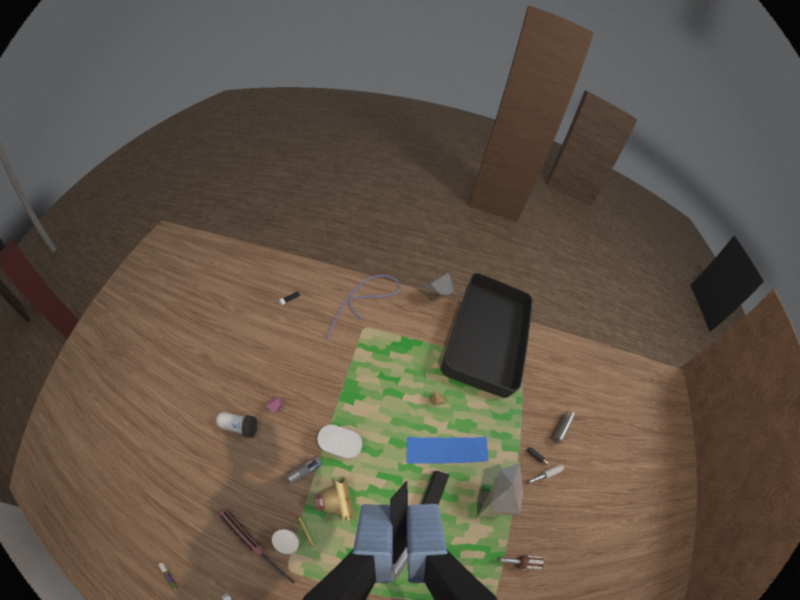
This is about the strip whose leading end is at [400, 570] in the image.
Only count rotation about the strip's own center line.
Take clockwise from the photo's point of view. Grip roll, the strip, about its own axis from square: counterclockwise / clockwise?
Clockwise
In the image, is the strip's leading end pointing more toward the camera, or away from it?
Away
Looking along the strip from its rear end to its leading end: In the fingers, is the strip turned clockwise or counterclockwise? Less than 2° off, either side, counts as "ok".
Clockwise
